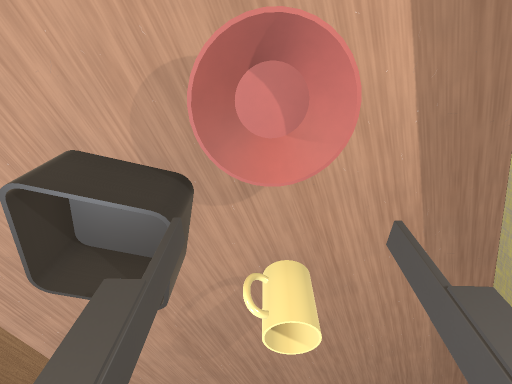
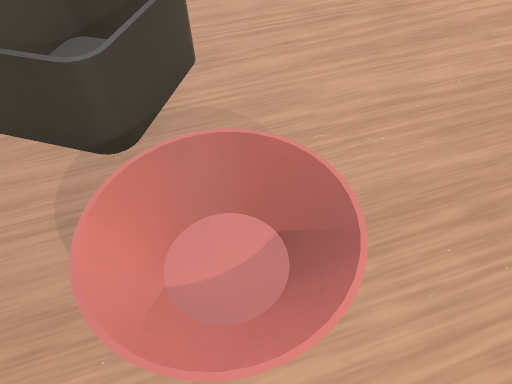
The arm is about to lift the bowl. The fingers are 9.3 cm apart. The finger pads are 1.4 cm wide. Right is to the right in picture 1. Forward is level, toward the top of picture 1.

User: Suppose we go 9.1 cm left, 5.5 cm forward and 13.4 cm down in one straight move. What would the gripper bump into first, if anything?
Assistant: Nothing
